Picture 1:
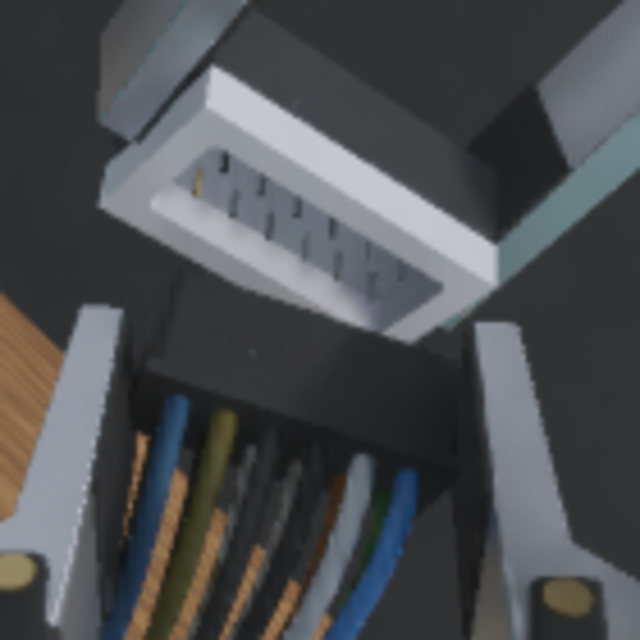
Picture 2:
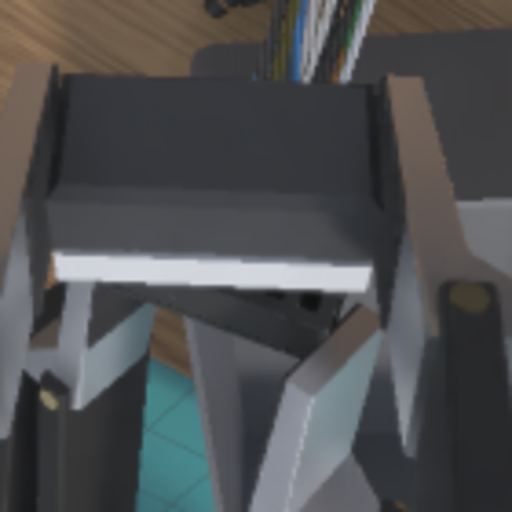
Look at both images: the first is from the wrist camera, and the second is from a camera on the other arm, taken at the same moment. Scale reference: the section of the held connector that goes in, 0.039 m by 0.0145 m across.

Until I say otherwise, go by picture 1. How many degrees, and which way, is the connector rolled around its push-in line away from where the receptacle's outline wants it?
18° counterclockwise.

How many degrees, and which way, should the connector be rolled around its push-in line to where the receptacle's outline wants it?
18° clockwise.

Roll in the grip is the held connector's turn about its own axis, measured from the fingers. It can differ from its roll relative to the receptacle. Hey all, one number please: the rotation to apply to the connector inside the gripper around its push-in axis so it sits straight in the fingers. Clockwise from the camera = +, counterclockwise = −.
-19°

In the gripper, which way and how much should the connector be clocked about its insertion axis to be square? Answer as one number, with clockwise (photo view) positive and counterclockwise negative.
-19°

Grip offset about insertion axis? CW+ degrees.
+19°

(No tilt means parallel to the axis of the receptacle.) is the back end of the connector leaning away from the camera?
yes

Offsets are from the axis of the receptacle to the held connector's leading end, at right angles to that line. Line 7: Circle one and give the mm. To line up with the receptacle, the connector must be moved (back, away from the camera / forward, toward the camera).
Forward, toward the camera, 3.2 mm

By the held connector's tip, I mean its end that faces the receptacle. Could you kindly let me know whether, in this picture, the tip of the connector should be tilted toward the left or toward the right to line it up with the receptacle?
The tip should be tilted toward the left.

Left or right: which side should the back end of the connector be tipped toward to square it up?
Right

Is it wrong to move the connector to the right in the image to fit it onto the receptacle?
Yes
